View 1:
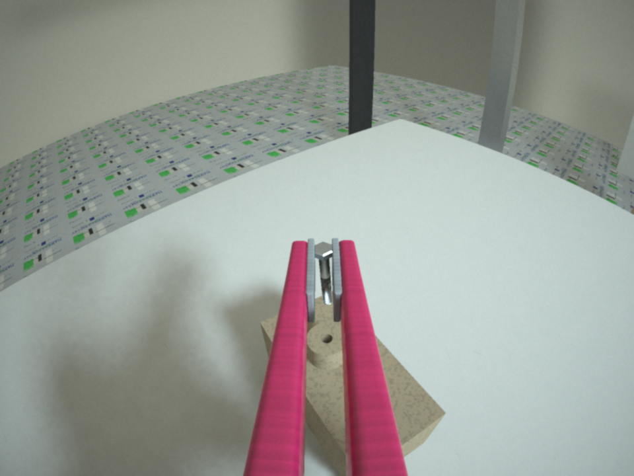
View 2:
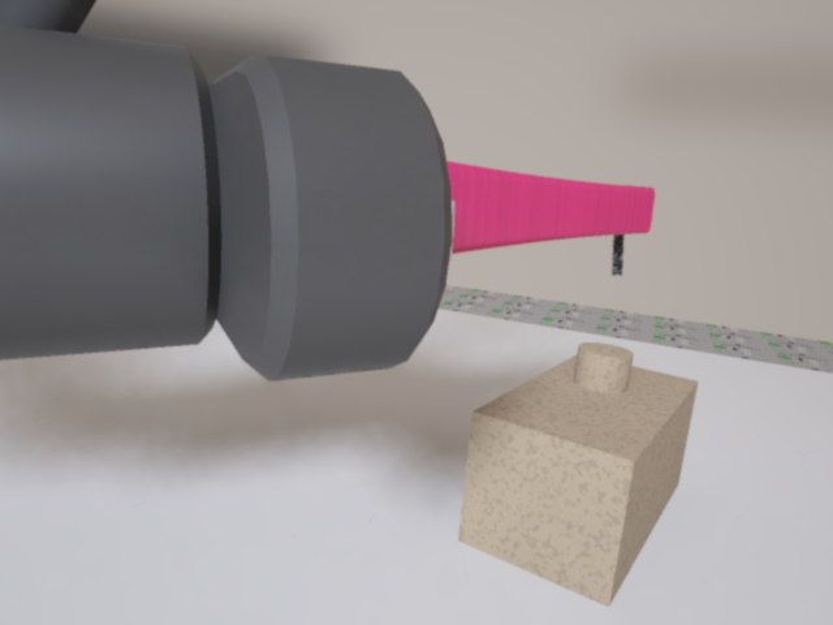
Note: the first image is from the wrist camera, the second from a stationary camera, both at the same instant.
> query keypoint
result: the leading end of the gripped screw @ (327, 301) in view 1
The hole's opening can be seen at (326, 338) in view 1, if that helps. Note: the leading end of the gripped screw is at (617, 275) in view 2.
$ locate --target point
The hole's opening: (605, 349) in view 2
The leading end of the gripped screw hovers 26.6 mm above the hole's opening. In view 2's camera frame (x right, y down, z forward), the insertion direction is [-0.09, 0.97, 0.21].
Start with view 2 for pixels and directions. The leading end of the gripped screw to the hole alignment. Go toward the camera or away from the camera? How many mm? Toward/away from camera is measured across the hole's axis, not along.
away, 1 mm

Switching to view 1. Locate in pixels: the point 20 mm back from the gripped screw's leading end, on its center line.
(324, 268)

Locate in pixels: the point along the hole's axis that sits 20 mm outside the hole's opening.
(326, 310)

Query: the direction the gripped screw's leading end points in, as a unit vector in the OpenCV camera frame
[0.07, 0.73, 0.68]

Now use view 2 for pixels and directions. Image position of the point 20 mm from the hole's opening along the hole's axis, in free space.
(614, 294)

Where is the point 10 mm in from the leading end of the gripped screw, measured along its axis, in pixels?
(618, 246)

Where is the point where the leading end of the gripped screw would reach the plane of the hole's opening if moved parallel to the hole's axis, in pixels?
(605, 349)

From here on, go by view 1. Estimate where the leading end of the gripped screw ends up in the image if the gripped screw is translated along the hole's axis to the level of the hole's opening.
(327, 339)
